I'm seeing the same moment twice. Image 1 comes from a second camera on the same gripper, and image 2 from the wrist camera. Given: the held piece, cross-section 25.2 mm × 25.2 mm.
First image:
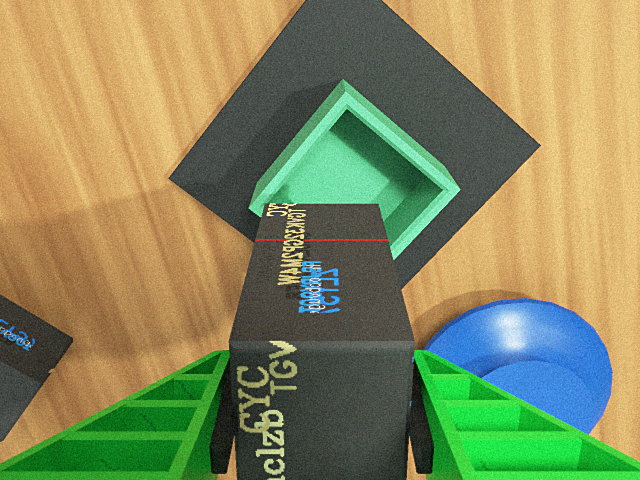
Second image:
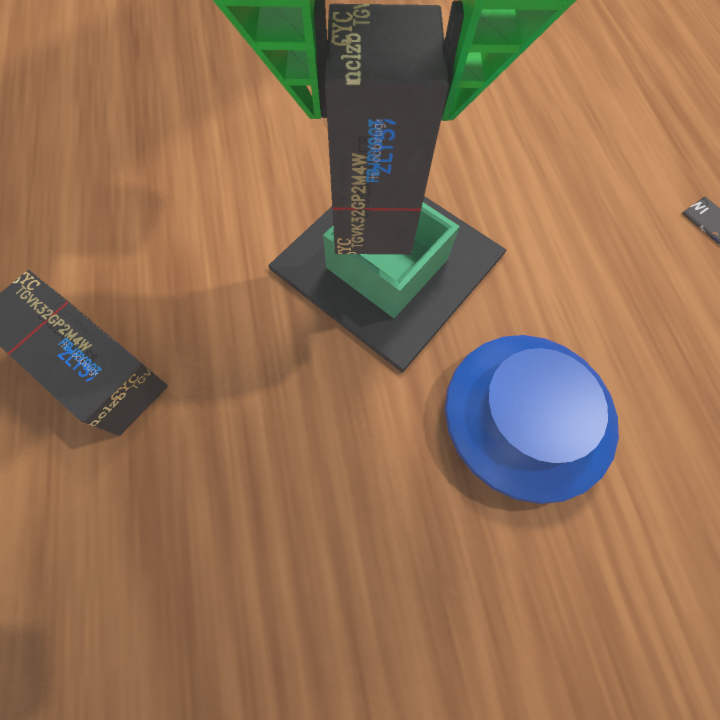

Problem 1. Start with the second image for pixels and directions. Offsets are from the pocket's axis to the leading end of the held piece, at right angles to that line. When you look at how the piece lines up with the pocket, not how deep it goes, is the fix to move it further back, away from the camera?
Yes
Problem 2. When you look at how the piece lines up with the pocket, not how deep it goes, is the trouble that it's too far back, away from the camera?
No
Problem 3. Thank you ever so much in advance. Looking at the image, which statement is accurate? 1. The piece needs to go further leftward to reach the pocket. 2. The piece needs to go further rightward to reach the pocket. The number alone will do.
2
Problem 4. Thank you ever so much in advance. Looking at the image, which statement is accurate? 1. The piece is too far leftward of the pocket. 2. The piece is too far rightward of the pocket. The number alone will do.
1
